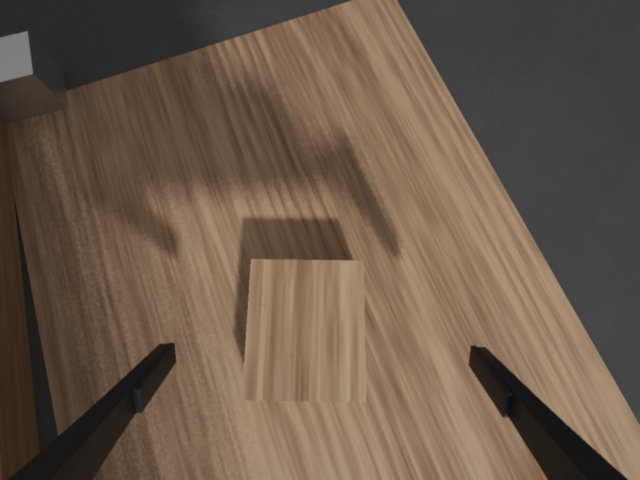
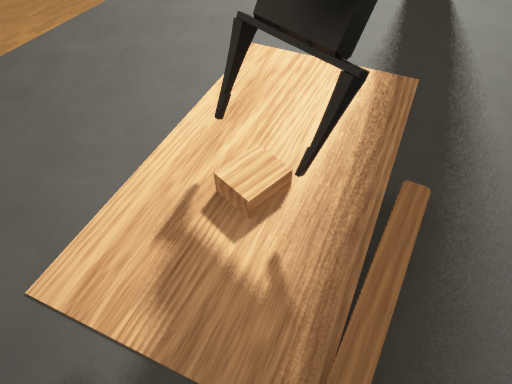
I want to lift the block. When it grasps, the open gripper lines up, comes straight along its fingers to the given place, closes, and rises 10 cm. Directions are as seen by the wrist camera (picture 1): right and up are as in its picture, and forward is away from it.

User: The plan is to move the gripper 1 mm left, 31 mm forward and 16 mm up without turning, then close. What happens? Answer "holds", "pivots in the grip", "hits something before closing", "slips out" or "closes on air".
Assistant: holds
